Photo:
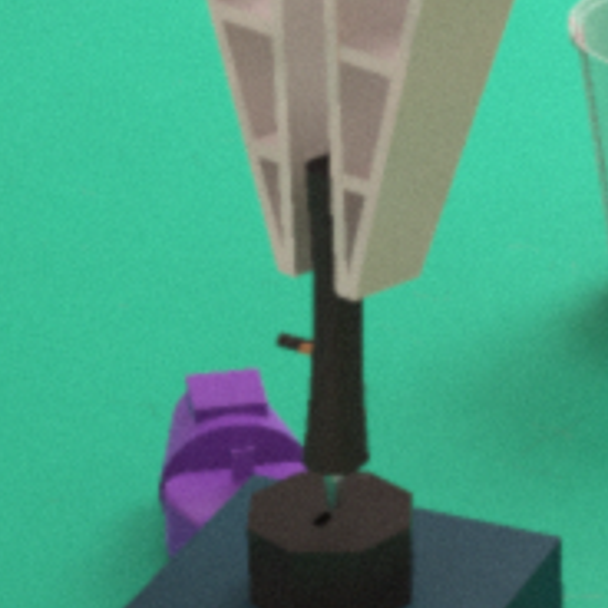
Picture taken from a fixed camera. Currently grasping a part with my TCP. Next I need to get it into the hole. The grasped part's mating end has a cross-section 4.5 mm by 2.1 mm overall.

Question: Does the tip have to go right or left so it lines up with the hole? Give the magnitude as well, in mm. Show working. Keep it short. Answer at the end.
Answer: Tip at (335, 507), hole at (322, 519)
Gap along the axis ≈ 4.0 mm
Pushed straight in, it lands at (335, 528)
Its miss has a component of 12.9 px right
Scale that way ≈ 6.04 px/mm
Offset = 12.9 / 6.04 = 2.1 mm
=> 2.1 mm left
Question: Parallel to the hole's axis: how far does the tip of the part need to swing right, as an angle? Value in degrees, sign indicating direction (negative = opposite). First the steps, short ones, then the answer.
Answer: Tip at (335, 507)
30 mm back along its center line: (337, 340)
If it were straight, that would be at (329, 345)
The difference has a component of 8.1 px right
At about 6.17 px/mm, that's 8.1 / 6.17 = 1.3 mm
Its upper end leans asin(1.3 / 30) = 2° that way, so its tip points left
=> 2
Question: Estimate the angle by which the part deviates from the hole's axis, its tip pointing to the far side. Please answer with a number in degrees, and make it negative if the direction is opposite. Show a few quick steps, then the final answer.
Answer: Tip at (335, 507)
30 mm back along its center line: (337, 340)
If it were straight, that would be at (329, 345)
The difference has a component of 6.0 px to the far side
At about 2.85 px/mm, that's 6.0 / 2.85 = 2.1 mm
Its upper end leans asin(2.1 / 30) = 4° that way, so its tip points to the near side
=> -4
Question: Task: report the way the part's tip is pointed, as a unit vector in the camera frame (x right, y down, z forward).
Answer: [-0.02, 0.94, 0.34]
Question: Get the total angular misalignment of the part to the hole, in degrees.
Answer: 5
